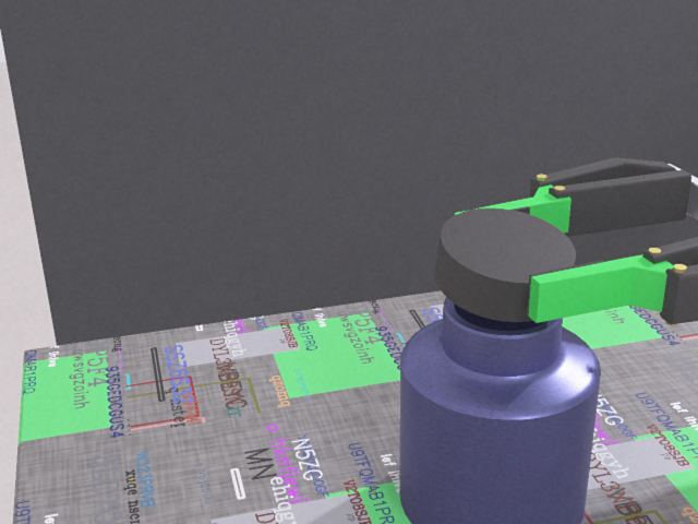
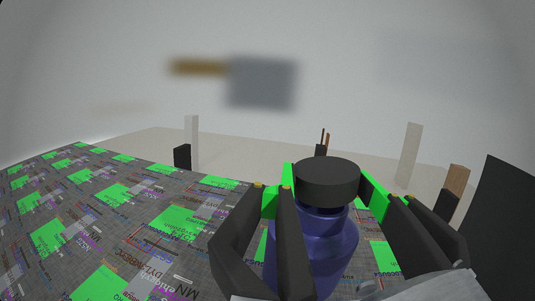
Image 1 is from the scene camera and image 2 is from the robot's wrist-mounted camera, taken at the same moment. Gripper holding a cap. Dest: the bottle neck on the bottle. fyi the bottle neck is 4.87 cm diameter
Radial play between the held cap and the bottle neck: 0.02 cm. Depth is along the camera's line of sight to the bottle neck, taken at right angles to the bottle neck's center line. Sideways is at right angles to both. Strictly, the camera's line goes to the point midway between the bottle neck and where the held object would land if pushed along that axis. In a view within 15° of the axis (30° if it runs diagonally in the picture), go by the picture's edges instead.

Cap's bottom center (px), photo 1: (499, 281)
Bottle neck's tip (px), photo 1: (502, 306)
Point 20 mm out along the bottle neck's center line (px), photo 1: (505, 262)
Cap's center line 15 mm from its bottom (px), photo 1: (506, 250)
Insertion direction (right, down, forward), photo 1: [0.02, 0.89, 0.45]
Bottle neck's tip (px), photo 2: (321, 201)
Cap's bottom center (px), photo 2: (325, 189)
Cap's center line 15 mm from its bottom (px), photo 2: (326, 172)
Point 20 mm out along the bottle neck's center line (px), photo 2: (326, 179)
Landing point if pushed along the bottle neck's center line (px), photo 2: (322, 200)
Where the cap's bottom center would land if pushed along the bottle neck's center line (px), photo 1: (498, 305)

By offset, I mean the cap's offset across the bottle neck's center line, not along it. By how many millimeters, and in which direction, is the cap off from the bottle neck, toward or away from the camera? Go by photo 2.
1.8 mm away from the camera

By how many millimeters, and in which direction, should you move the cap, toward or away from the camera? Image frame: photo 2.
1.8 mm toward the camera

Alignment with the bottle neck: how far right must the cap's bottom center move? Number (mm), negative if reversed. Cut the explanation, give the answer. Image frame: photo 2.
-0.7

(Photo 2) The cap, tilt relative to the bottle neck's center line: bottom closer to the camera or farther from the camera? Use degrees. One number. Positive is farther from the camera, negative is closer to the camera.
+6

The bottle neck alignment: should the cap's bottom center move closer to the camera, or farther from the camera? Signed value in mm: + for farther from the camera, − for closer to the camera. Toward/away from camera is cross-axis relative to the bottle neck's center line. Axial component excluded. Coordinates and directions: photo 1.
-0.3

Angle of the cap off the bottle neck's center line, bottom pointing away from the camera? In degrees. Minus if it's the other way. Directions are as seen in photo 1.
+6

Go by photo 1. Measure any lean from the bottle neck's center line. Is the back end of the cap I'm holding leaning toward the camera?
Yes.
